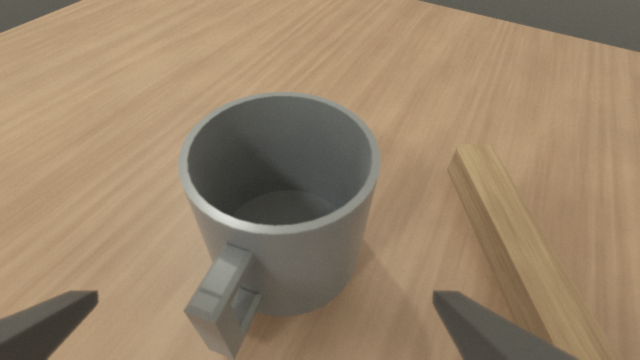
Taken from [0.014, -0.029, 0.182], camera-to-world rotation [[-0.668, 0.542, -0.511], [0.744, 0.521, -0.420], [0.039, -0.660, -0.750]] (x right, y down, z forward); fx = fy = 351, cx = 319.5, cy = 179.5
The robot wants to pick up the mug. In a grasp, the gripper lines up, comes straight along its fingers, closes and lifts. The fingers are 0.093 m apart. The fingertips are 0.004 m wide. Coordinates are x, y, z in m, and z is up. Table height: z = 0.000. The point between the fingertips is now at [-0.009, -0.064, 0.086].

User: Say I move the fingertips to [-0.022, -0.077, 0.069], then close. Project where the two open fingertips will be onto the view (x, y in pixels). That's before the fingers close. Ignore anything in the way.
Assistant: [136, 264] and [403, 265]

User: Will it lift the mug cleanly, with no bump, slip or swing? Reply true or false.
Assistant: false
